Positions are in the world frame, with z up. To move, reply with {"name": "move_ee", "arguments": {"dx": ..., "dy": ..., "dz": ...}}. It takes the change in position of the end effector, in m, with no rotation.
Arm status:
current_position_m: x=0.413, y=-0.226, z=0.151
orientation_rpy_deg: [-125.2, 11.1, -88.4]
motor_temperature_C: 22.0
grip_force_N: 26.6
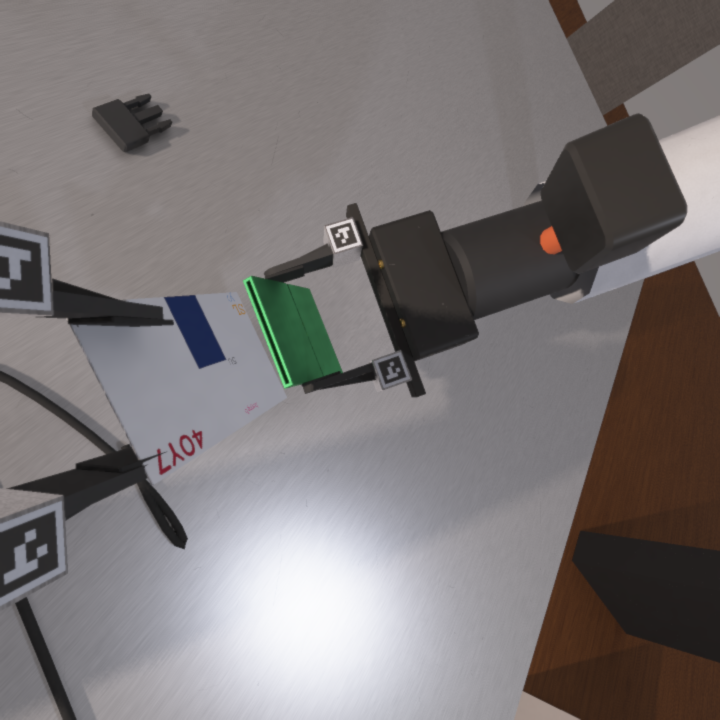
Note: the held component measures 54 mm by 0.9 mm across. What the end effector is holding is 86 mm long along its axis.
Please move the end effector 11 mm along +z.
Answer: {"name": "move_ee", "arguments": {"dx": 0.000, "dy": 0.000, "dz": 0.011}}
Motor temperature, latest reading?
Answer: 22.0 C
